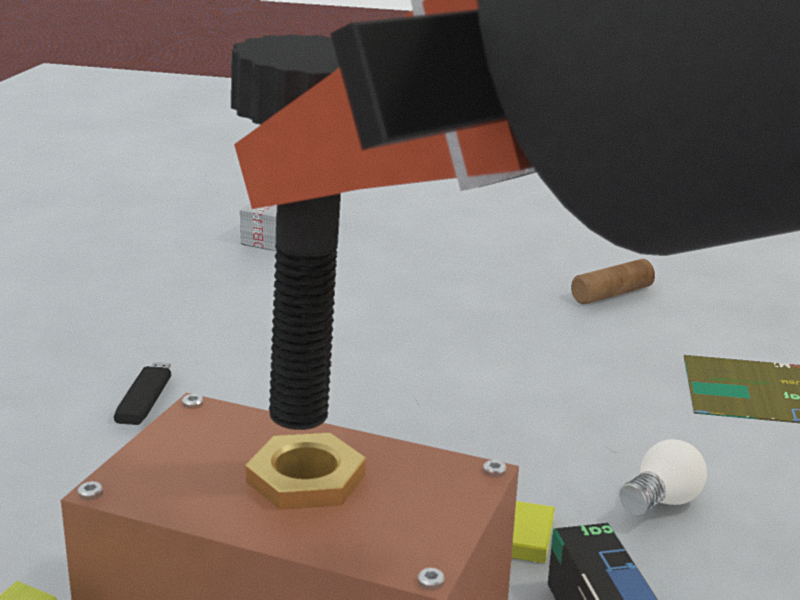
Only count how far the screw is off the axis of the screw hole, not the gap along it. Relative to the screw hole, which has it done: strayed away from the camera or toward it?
away

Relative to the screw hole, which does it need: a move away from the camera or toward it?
toward

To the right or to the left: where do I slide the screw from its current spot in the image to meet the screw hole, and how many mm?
To the right, 2.0 mm

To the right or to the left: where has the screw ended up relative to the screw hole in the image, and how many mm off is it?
To the left, 2.0 mm

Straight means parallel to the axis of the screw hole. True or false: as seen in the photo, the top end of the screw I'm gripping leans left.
False

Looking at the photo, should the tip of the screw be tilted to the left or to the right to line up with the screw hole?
To the right.

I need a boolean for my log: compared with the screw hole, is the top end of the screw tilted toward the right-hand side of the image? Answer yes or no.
yes
